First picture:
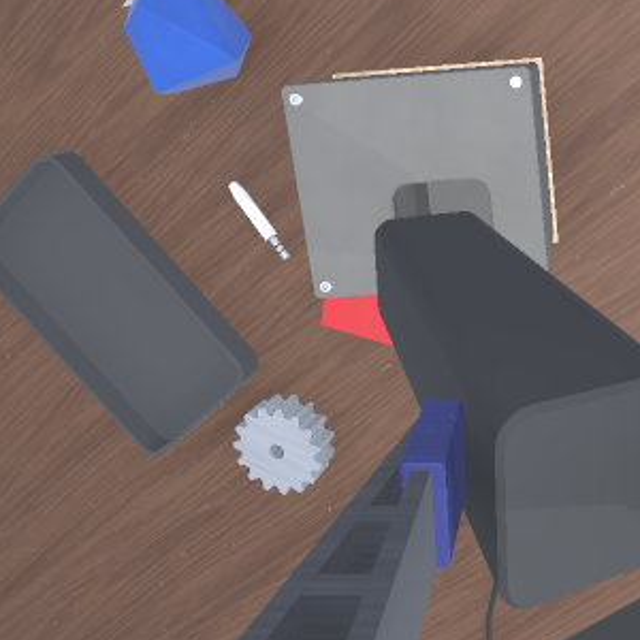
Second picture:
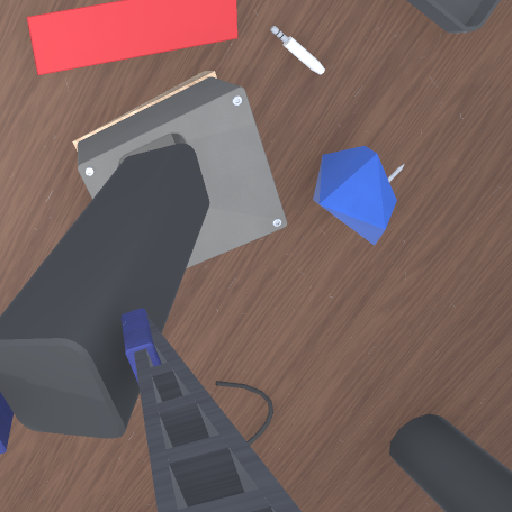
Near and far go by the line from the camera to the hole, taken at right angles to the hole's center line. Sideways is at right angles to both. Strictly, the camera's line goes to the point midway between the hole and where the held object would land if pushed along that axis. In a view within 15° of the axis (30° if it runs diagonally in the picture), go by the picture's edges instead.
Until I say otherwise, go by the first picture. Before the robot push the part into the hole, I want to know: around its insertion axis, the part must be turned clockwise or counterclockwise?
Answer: Counterclockwise

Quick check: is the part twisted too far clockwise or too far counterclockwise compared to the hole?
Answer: clockwise

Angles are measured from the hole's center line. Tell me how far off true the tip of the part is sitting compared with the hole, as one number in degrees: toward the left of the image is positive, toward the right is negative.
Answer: 25.0°

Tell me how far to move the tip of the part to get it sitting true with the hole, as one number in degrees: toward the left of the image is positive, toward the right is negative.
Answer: -25.0°

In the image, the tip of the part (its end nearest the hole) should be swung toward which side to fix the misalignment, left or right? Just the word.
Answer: right

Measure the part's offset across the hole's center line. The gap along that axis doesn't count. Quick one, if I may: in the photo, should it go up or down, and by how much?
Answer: Up, 5.0 mm

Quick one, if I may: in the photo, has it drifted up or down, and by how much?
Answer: Down, 5.0 mm
